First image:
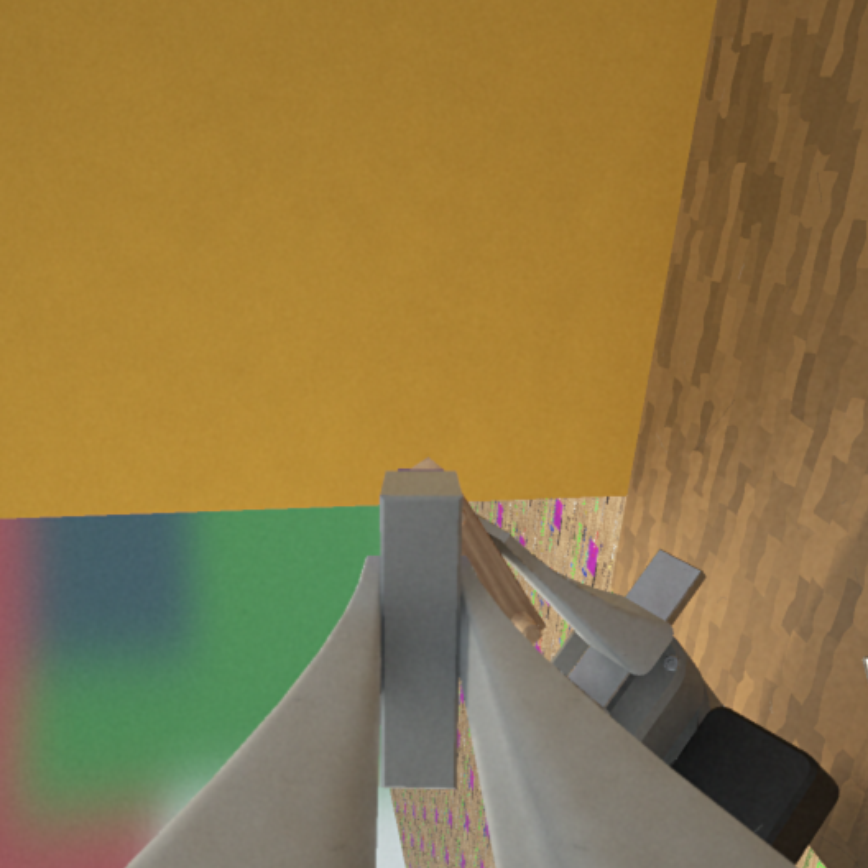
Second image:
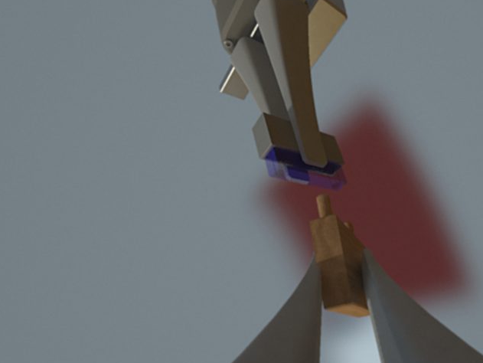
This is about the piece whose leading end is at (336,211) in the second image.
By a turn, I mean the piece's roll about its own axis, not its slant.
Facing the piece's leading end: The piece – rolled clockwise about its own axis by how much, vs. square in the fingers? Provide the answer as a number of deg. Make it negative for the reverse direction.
+18
